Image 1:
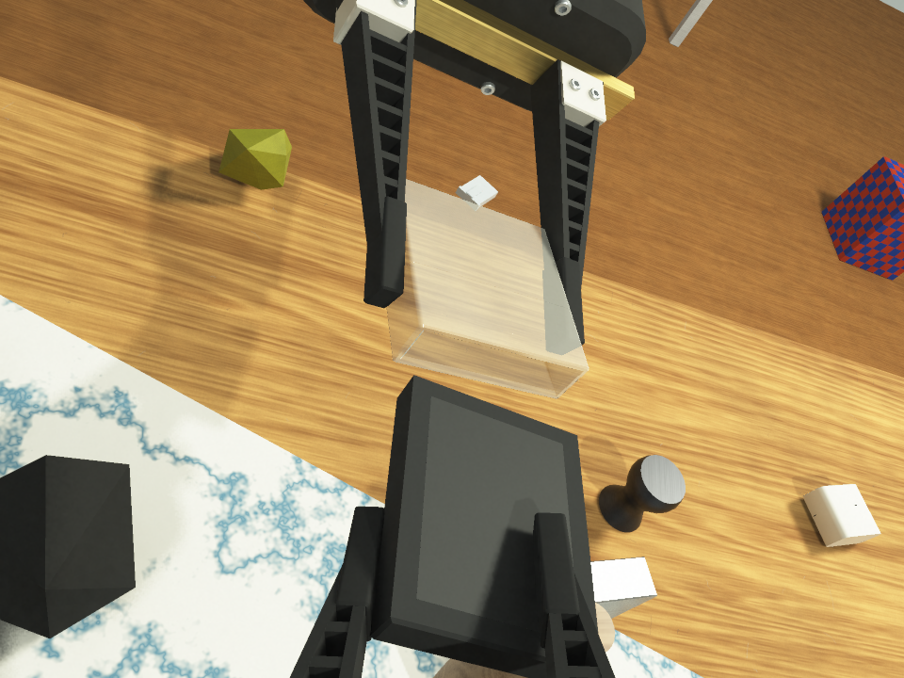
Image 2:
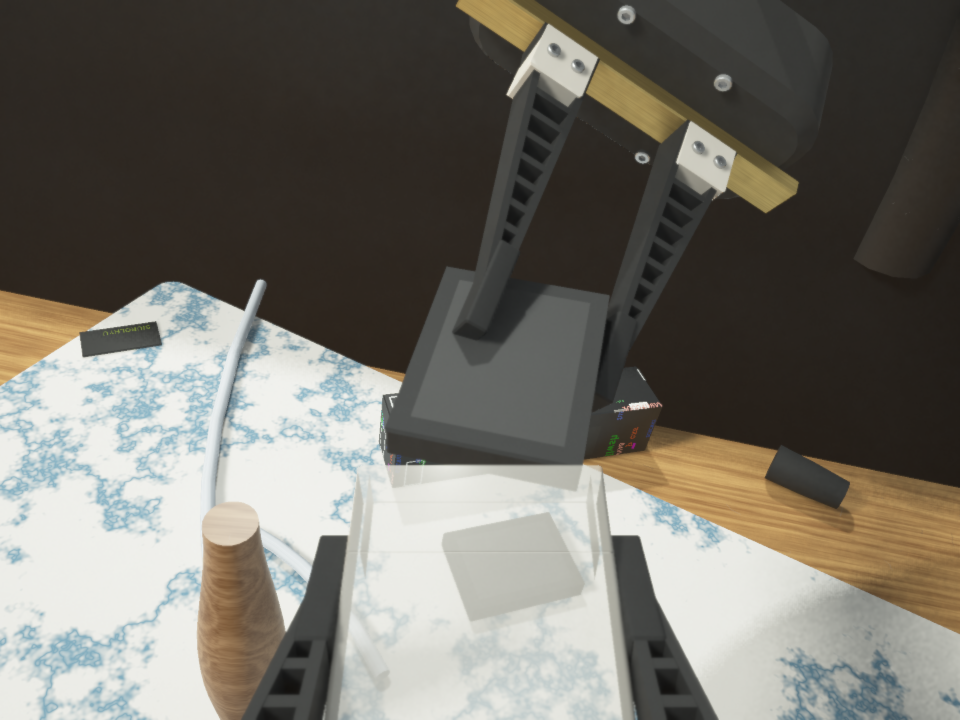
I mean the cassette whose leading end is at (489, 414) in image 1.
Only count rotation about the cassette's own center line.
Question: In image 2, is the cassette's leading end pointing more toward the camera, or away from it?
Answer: Toward

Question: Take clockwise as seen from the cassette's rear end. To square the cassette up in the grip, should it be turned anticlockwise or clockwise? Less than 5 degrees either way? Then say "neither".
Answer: Anticlockwise
